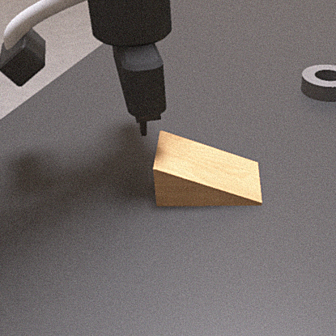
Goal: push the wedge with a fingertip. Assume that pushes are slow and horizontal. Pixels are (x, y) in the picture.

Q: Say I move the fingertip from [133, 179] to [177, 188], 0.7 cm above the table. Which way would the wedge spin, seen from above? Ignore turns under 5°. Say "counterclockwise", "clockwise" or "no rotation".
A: counterclockwise

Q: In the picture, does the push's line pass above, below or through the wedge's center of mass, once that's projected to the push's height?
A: Below it

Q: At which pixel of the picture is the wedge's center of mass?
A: [195, 172]
